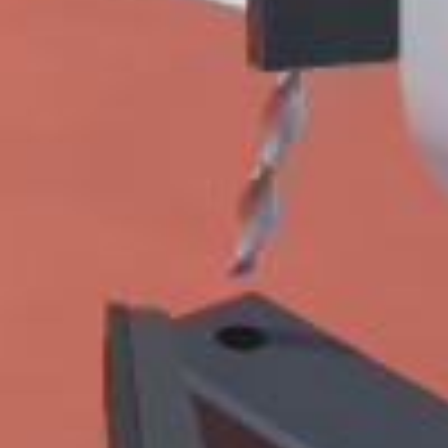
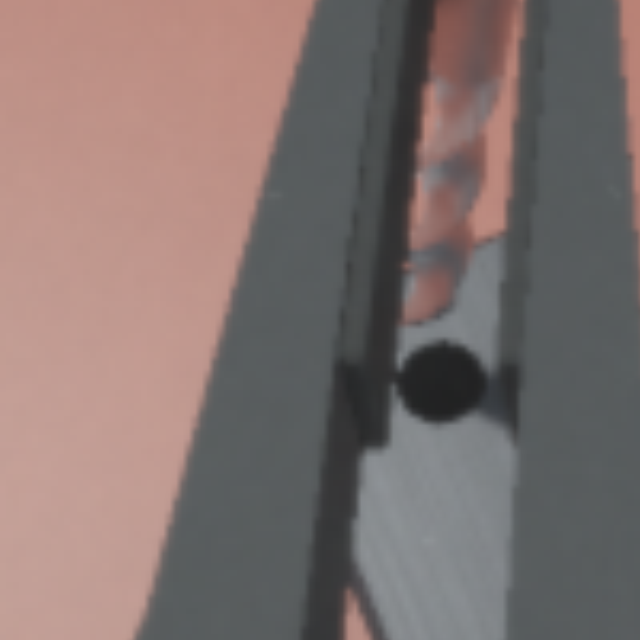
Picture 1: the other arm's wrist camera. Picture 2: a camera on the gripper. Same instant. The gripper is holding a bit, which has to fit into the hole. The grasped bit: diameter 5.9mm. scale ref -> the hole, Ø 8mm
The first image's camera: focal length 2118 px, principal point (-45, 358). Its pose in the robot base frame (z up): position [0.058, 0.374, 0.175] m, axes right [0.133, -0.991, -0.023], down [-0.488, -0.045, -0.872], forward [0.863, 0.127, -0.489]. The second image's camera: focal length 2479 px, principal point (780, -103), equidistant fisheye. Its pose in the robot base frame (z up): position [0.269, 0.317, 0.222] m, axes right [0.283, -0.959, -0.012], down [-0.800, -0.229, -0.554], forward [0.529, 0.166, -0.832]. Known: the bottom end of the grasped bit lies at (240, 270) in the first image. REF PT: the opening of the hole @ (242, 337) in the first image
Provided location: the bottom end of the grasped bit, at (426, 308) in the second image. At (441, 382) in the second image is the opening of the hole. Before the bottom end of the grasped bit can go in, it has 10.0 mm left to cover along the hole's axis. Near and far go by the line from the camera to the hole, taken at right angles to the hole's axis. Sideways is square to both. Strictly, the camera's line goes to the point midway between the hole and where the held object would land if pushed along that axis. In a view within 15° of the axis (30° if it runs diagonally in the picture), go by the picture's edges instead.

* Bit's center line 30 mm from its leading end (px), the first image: (289, 82)
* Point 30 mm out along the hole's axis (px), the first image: (251, 153)
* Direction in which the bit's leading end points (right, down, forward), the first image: [-0.17, 0.87, 0.46]
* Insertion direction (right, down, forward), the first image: [0.02, 0.87, 0.49]
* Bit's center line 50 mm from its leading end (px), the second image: (471, 13)
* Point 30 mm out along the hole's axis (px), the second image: (389, 232)
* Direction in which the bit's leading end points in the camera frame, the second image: [-0.18, 0.54, 0.82]
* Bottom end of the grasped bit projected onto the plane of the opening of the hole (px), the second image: (442, 355)
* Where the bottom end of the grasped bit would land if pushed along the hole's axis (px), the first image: (237, 329)
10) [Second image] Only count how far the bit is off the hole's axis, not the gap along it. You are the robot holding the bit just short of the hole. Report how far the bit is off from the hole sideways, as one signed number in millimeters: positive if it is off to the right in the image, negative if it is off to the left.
+1 mm
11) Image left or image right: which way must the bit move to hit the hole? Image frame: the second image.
Image left
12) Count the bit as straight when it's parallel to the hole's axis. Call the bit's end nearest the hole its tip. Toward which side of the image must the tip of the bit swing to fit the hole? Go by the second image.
Right
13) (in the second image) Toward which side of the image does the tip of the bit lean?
Left
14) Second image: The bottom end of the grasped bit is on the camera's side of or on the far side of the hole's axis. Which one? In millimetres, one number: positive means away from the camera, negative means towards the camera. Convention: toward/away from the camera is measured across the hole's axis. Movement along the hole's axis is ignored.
2
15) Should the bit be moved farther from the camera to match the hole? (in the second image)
No
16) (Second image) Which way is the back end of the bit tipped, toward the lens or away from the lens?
Toward the lens
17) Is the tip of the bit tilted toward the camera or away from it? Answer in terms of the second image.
away
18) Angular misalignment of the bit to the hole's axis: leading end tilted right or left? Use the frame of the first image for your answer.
Left
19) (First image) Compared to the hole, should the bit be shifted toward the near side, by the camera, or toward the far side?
Toward the near side, 2 mm.
